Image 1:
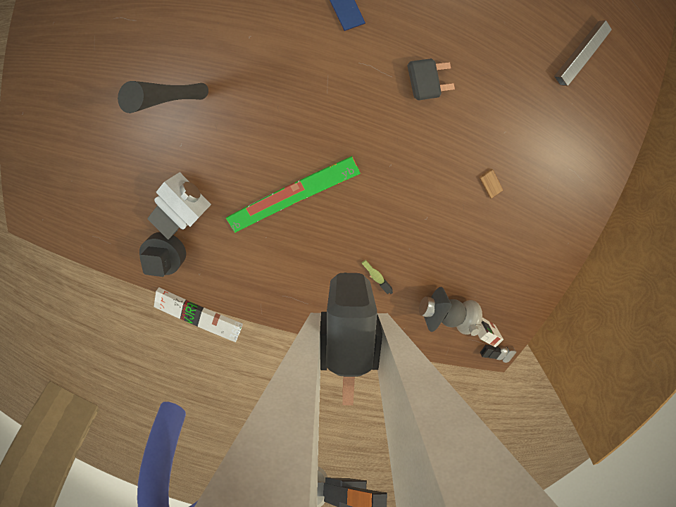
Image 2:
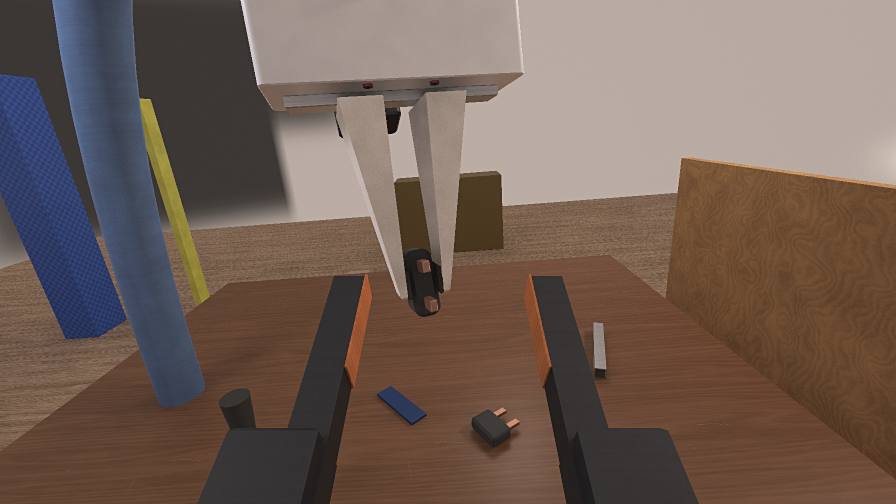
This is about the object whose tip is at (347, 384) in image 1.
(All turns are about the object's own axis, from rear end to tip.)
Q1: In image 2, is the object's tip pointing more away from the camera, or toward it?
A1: Toward
